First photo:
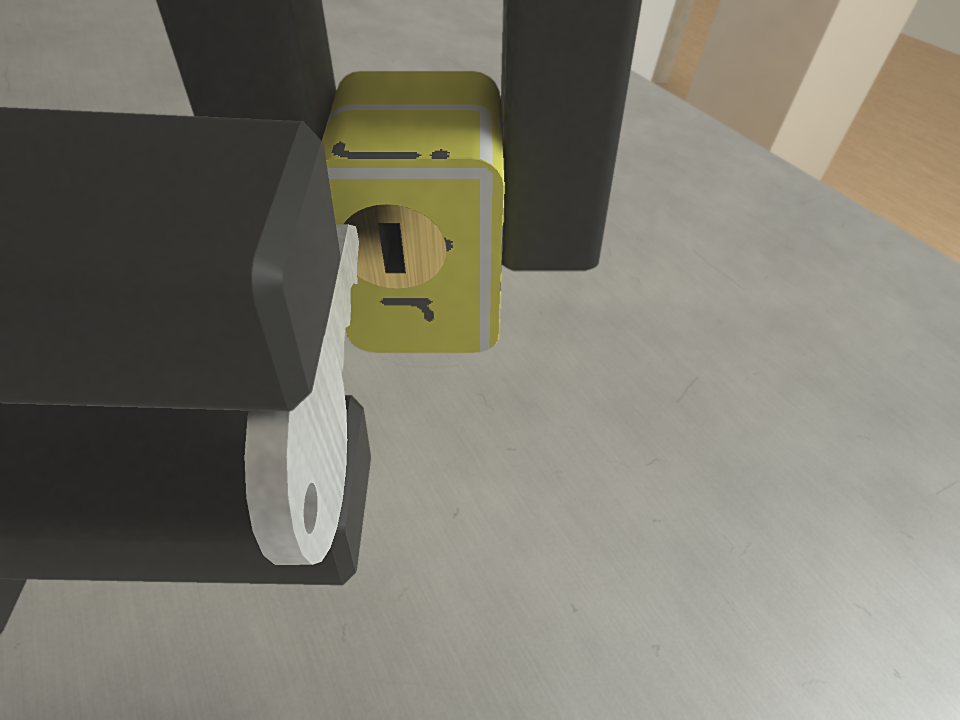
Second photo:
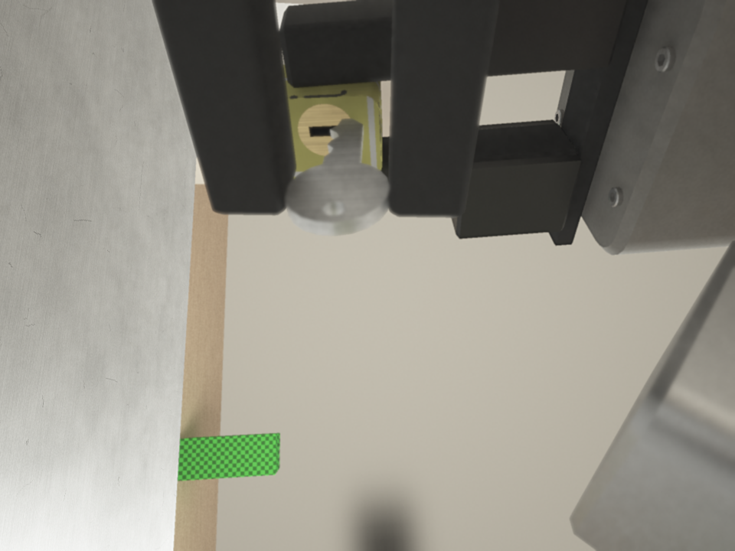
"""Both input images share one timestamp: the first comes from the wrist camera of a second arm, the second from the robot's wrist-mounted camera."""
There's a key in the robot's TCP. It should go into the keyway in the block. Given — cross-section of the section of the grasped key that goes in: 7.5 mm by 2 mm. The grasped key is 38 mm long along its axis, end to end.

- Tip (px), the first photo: [348, 234]
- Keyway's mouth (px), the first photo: [392, 248]
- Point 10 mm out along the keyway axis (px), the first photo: [384, 305]
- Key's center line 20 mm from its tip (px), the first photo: [320, 371]
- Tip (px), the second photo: [347, 122]
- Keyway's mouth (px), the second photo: [326, 131]
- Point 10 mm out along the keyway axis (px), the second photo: [322, 152]
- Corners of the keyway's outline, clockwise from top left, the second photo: [308, 126], [342, 125], [343, 135], [310, 136]
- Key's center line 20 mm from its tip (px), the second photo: [341, 171]
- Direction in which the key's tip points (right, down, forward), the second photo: [0.03, -0.70, 0.71]
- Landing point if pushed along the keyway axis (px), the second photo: [348, 114]
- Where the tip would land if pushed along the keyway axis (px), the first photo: [353, 211]
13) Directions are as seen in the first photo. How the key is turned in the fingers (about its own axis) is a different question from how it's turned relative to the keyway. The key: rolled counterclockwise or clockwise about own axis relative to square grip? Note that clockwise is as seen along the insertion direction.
Counterclockwise
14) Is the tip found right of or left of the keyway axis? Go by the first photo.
Left
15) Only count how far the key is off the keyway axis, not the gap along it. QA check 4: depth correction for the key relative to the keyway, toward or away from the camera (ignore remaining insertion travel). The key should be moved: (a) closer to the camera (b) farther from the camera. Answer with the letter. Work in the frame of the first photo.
b
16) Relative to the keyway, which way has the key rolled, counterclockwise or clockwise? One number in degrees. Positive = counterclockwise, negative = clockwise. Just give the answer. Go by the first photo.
+1
